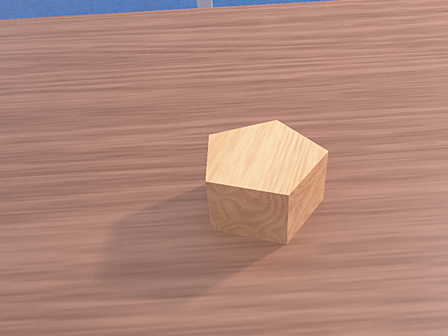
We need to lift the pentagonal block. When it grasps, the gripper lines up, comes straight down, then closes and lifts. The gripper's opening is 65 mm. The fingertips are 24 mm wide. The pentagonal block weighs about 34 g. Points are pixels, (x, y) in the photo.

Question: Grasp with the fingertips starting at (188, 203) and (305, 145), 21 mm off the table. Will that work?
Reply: Yes
